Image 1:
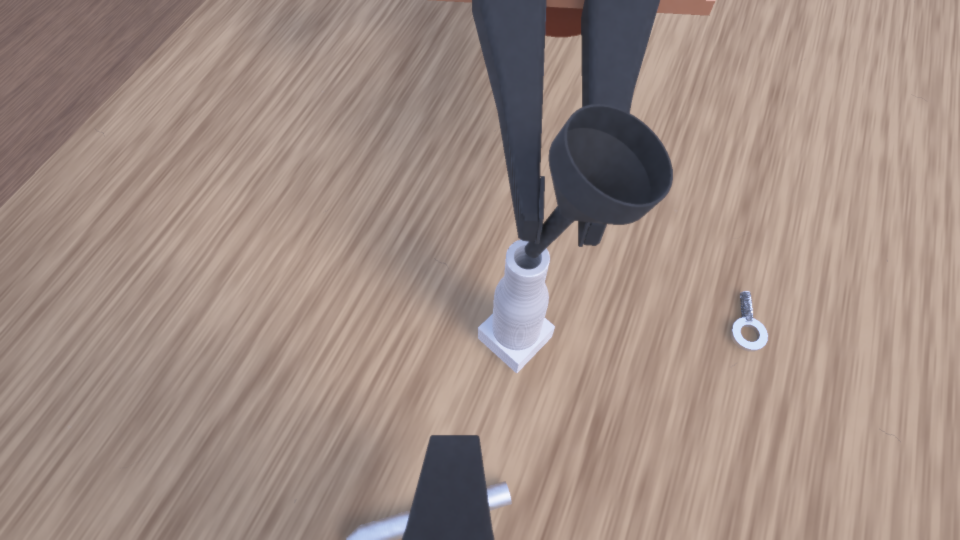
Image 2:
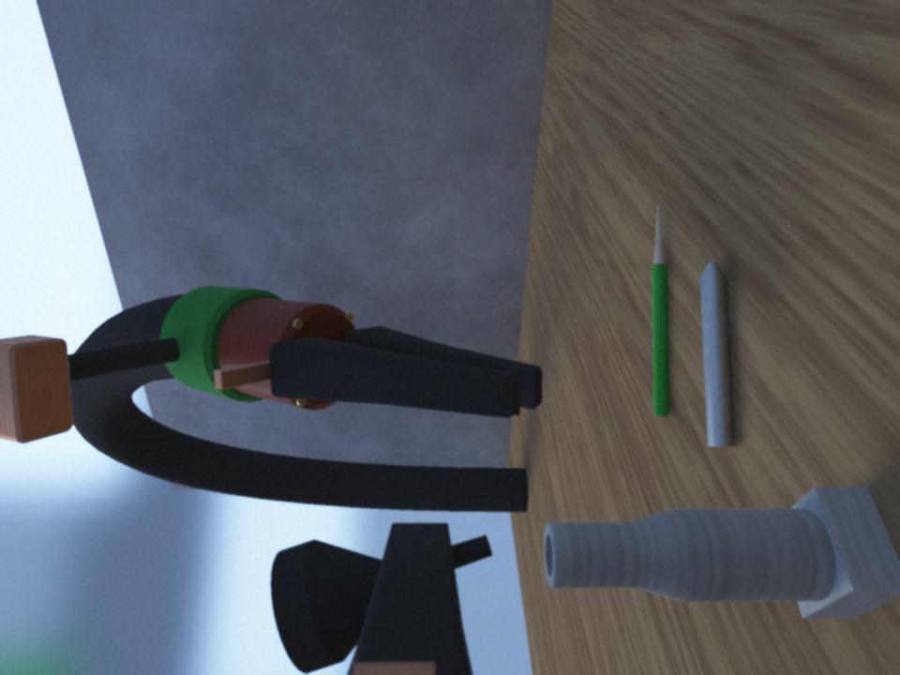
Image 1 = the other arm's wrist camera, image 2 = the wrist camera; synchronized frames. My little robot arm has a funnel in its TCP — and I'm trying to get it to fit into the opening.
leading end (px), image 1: (532, 250)
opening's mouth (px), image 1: (527, 256)
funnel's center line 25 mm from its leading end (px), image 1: (562, 216)
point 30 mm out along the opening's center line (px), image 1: (534, 216)
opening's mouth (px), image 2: (548, 555)
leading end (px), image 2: (489, 545)
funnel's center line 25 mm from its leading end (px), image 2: (409, 571)
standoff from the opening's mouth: 16.5 mm
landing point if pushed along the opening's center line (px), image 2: (544, 544)
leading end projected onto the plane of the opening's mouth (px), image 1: (528, 271)
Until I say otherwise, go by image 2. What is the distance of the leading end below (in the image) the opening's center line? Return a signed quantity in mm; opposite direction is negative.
-2.9
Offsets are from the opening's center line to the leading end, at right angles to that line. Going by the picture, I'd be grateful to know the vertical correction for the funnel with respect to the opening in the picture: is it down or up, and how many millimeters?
Down, 2.9 mm
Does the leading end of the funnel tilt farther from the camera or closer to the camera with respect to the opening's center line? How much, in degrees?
10 deg closer
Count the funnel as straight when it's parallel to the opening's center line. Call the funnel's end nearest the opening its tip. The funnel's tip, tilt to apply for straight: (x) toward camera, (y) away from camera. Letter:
y
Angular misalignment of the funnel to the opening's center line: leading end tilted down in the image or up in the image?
up
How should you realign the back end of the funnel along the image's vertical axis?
Tilt it up
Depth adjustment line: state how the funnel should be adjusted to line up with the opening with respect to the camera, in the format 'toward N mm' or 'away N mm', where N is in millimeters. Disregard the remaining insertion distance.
toward 5.7 mm
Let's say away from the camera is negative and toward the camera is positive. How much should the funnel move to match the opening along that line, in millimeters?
+5.7 mm
